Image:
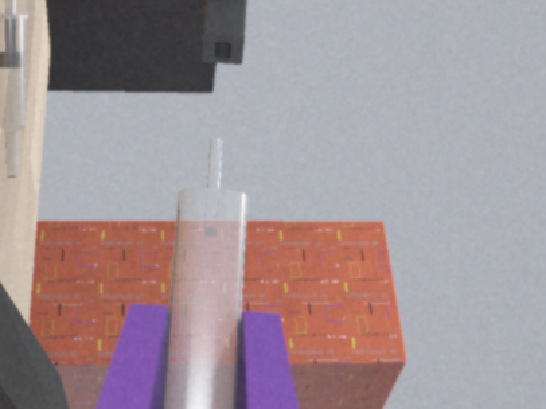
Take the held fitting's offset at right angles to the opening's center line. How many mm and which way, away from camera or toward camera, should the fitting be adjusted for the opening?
2.6 mm away from the camera.
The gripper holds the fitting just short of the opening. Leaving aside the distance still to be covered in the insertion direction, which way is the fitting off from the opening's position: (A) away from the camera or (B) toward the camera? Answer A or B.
B
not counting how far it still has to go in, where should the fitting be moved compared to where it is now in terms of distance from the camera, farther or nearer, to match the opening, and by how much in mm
farther, 2.6 mm
